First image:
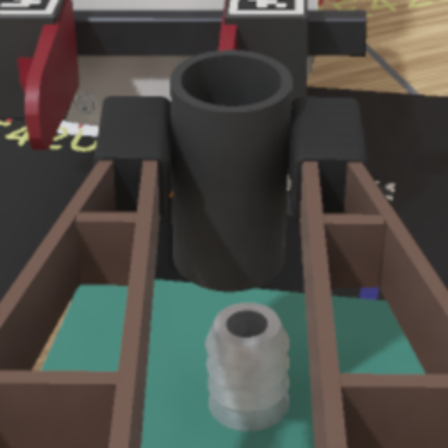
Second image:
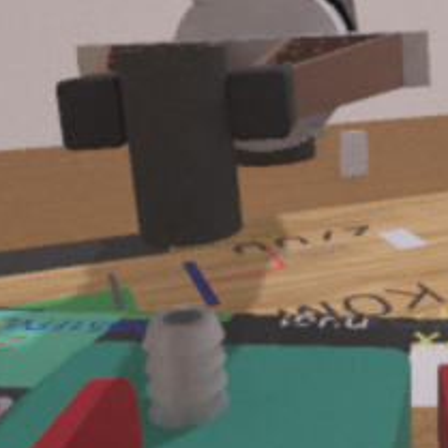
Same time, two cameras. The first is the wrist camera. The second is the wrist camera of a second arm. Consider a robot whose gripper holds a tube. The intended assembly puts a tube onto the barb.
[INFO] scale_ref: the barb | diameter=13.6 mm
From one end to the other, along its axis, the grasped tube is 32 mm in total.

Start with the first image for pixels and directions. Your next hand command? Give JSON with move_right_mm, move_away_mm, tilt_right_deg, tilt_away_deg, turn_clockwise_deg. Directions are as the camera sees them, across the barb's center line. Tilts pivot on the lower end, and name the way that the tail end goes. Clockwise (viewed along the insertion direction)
{"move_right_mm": 2.5, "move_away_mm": 1.4, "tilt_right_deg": -2, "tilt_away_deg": 1, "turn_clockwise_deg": 0}
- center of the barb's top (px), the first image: [246, 323]
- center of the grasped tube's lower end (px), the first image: [229, 257]
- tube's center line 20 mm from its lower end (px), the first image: [230, 149]
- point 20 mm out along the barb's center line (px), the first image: [244, 223]
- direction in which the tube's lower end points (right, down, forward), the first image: [-0.01, 0.82, 0.58]
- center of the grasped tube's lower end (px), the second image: [192, 233]
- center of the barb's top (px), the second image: [182, 317]
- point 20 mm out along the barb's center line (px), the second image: [173, 205]
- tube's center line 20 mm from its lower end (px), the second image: [179, 117]
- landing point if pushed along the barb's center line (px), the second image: [198, 313]
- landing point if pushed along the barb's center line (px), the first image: [231, 330]
